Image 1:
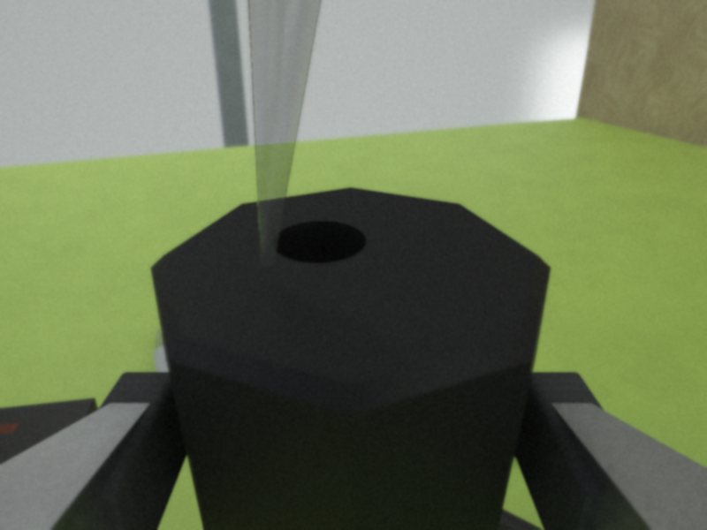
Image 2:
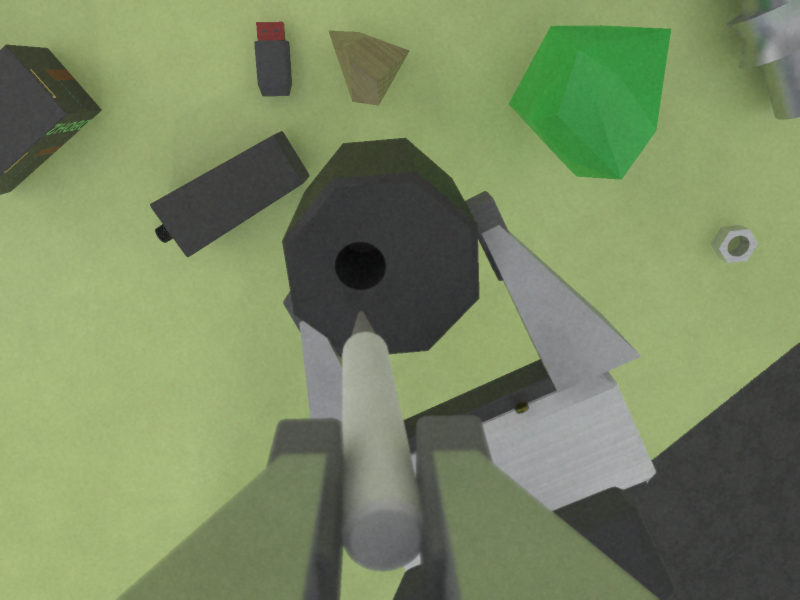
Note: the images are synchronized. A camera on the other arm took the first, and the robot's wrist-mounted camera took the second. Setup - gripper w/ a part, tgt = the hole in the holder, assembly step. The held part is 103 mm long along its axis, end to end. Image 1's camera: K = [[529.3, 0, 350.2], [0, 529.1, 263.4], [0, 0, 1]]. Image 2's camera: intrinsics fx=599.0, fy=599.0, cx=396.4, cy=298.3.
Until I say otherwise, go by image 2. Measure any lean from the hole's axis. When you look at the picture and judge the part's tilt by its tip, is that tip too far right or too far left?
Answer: The tip is too far left.
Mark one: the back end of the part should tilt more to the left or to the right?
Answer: left
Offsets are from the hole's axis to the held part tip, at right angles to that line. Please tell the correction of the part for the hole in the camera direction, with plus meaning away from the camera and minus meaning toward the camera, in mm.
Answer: -13.6 mm
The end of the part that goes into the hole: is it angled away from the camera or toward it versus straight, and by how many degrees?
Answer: Away from the camera, 9°
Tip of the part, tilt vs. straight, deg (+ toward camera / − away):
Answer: -9°
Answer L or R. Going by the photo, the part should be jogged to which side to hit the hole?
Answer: L
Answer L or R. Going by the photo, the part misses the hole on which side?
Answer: R
